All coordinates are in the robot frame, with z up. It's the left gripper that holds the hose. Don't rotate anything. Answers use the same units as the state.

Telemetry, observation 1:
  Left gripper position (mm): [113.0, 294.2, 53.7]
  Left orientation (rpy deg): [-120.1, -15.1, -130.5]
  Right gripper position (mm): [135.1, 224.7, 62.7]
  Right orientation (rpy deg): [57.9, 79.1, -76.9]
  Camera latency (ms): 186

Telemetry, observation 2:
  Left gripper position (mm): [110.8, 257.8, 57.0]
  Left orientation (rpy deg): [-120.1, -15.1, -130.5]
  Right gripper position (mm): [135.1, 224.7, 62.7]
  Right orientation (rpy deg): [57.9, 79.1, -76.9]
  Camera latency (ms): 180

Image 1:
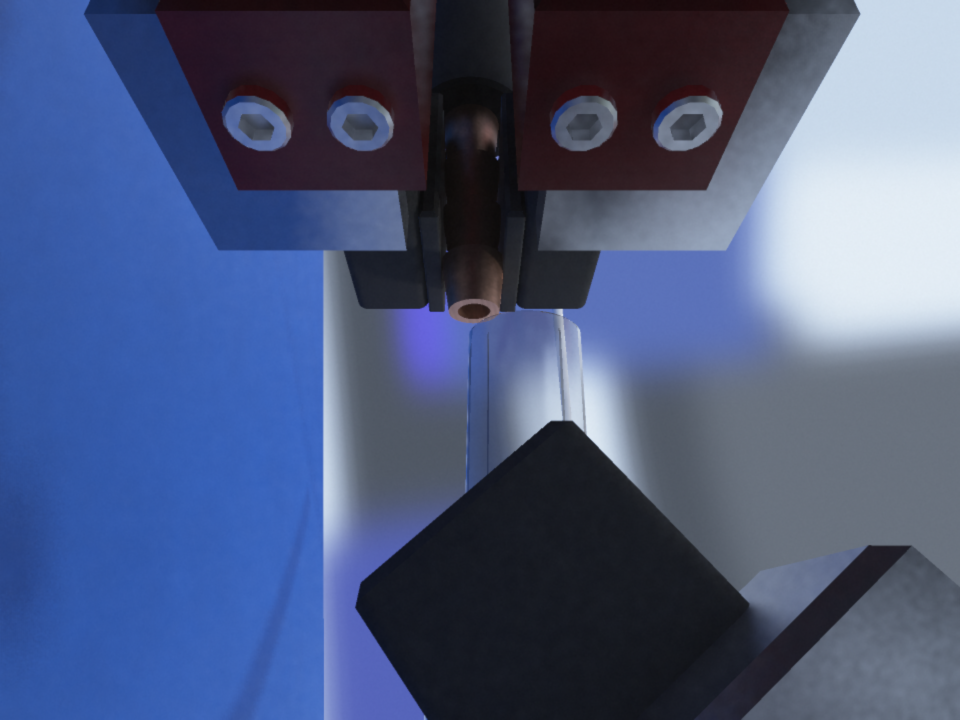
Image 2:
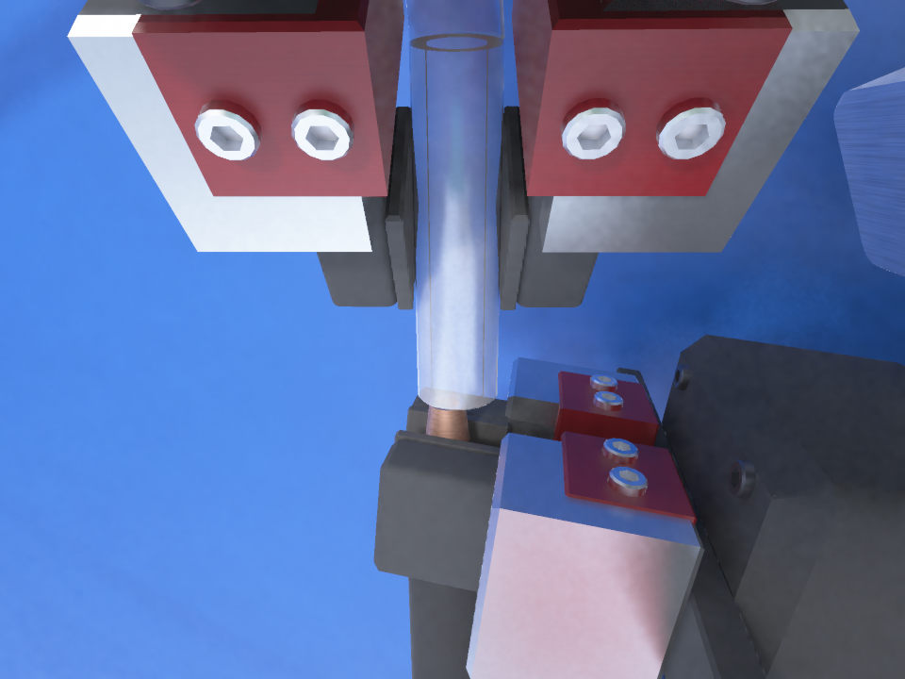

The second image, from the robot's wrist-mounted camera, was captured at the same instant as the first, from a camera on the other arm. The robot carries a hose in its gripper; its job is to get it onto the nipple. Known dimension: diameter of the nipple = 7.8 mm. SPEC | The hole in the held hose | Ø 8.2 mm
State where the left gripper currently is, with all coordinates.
[110.8, 257.8, 57.0]
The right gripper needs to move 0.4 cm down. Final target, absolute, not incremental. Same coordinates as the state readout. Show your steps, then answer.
Now at [135.1, 224.7, 62.7]
Move by [0.0, 0.0, -4.0]
x: 135.1 + 0.0 = 135.1
y: 224.7 + 0.0 = 224.7
z: 62.7 - 4.0 = 58.7
So: [135.1, 224.7, 58.7]
